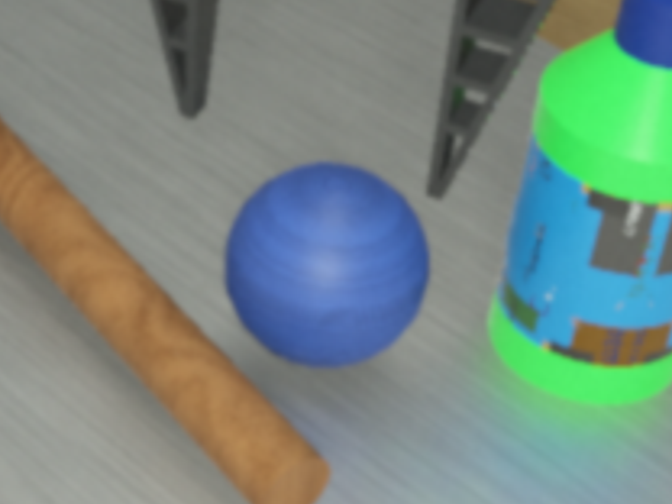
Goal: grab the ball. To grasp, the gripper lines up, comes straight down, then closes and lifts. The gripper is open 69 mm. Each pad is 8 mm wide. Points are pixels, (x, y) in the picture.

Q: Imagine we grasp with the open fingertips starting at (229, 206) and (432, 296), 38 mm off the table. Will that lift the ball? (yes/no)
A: yes
